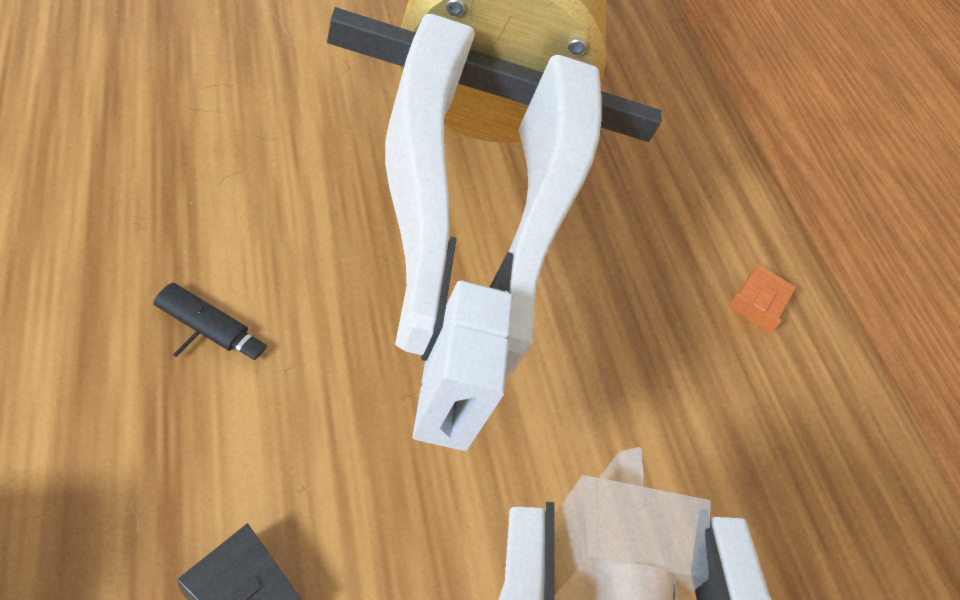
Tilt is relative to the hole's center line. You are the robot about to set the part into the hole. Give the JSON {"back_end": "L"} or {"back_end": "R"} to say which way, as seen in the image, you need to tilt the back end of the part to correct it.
{"back_end": "L"}
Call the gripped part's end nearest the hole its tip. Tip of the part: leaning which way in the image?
Left
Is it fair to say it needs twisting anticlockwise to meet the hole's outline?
No
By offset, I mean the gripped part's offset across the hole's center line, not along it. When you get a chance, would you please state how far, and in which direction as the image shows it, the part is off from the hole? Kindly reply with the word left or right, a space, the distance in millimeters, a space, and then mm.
right 31 mm
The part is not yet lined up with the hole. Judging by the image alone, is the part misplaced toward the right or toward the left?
Toward the right
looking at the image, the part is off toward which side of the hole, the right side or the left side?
the right side
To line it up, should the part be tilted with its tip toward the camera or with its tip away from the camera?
Tilt it 5° with its tip toward the camera.
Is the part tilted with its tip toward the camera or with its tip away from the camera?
It's tilted 5° with its tip away from the camera.
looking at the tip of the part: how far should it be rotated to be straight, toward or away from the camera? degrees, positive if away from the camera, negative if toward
-5°
